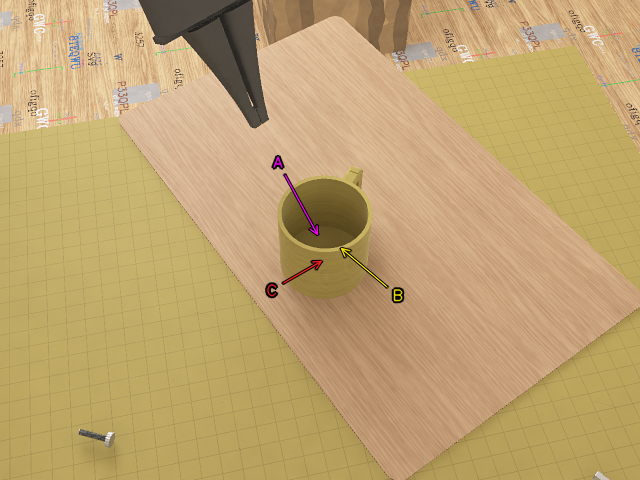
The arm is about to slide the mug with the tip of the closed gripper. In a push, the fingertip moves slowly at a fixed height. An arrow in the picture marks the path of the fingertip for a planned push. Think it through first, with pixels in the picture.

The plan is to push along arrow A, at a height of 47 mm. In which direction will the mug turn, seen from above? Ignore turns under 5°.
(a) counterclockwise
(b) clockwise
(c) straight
Center of mass: (327, 237)
Path: (284, 174) to (317, 234)
Looking along the push, its line passes 11 mm right of the center of mass.
Pushing on the right turns it counterclockwise.
Answer: a
